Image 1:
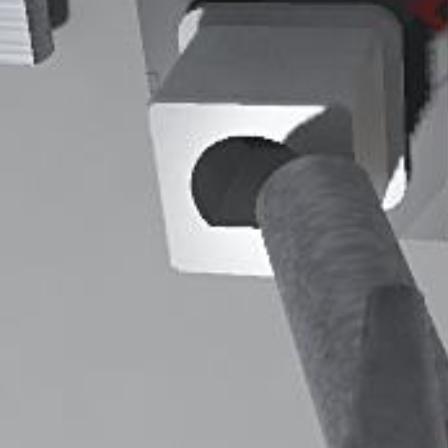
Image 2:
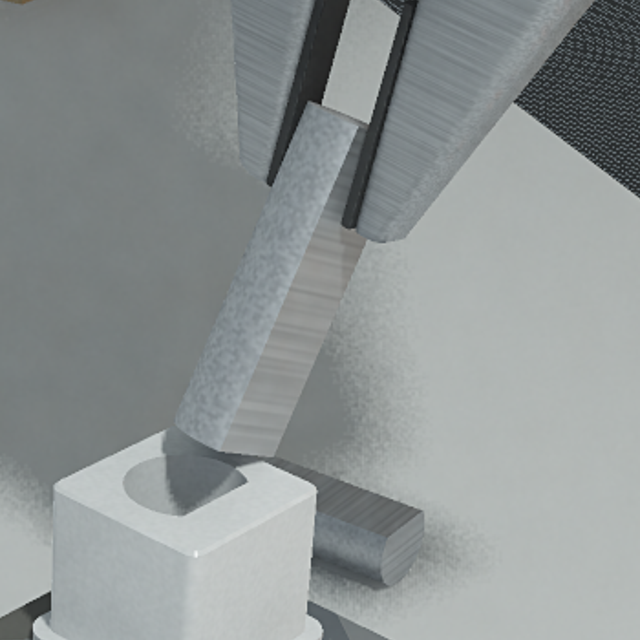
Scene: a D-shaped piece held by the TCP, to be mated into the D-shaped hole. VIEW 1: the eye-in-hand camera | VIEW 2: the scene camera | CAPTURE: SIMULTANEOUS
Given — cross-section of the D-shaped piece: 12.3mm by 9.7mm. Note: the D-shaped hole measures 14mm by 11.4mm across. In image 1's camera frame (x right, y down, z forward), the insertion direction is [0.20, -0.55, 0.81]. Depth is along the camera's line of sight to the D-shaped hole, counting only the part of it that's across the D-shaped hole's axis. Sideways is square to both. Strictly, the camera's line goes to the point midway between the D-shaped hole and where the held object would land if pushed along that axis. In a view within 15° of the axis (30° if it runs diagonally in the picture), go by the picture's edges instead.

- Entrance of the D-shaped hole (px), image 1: [255, 193]
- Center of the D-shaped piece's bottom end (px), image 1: [315, 204]
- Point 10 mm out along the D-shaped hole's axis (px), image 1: [230, 244]
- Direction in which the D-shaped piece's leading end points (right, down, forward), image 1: [-0.21, -0.61, 0.76]
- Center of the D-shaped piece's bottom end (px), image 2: [224, 440]
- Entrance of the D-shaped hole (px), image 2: [186, 485]
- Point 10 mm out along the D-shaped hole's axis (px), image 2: [190, 404]
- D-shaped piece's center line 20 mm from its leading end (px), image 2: [294, 277]
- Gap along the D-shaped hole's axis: 2.7 mm
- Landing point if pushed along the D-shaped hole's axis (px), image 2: [223, 461]
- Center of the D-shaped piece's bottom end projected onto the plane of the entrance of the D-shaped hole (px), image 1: [320, 191]
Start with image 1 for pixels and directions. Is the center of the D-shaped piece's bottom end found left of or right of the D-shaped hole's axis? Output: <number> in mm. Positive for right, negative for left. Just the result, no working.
6.1
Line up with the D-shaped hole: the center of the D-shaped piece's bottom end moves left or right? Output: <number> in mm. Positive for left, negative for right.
6.1
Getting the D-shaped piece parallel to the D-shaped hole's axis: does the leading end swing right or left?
Right
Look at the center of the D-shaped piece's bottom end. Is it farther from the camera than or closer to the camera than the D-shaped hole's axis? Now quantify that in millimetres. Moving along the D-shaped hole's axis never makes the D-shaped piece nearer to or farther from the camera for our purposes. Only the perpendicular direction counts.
3.5 mm closer
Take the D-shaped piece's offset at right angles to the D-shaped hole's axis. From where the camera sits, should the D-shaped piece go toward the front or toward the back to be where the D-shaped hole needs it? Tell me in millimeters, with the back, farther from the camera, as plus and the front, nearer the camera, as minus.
+3.5 mm
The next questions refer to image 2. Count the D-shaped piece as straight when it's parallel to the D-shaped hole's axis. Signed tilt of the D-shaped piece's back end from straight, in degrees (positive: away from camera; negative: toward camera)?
+15°
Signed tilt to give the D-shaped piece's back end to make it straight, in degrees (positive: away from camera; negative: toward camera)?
-15°
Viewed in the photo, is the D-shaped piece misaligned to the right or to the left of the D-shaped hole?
Right
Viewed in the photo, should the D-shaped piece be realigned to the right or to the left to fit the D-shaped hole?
Left
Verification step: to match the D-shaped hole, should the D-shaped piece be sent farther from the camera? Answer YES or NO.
NO
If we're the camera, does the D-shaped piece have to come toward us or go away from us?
toward us
